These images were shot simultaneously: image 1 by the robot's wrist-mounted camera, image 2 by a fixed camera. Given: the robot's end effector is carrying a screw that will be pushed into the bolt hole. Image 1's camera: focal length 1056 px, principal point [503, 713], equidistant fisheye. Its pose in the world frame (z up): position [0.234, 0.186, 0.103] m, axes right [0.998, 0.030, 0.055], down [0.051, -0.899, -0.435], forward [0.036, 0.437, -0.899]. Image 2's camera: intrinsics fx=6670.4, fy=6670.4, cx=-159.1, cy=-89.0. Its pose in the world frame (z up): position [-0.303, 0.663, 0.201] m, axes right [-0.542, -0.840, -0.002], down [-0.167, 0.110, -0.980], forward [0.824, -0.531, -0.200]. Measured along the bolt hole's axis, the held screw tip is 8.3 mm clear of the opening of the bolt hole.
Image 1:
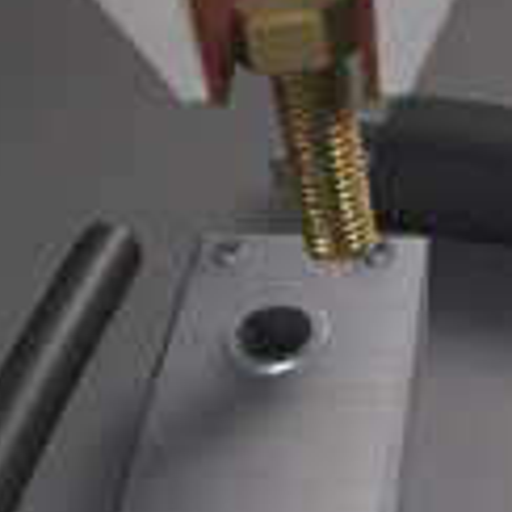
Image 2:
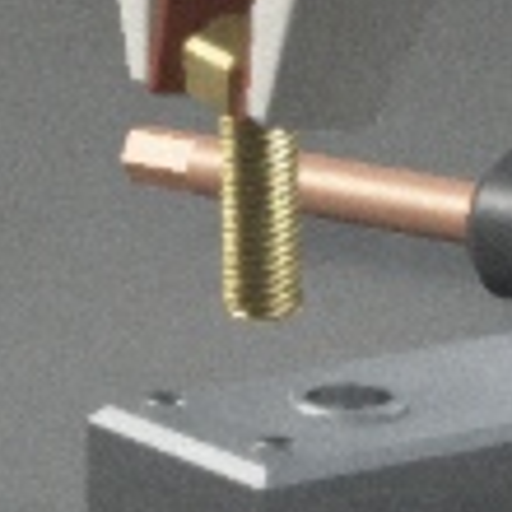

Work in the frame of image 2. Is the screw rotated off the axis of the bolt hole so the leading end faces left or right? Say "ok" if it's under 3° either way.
ok
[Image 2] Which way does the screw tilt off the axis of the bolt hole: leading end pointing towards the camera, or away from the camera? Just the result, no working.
Away
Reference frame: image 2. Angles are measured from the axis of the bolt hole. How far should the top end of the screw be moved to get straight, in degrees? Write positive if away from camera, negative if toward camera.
+10°
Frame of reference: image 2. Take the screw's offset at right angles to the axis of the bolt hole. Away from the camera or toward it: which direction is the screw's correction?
Toward the camera.
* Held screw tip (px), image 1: [341, 246]
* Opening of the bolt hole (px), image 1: [274, 331]
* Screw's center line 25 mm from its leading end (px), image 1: [302, 38]
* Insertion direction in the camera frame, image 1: [-0.05, 0.43, 0.90]
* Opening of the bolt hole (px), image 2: [348, 396]
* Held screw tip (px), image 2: [263, 307]
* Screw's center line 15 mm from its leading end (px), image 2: [260, 169]
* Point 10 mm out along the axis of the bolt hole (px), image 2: [350, 299]
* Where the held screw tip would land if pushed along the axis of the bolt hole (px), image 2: [262, 387]
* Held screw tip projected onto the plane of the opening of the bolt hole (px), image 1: [345, 301]
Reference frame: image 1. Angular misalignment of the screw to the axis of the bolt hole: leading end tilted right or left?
Right
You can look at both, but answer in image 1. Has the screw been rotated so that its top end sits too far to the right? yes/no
no
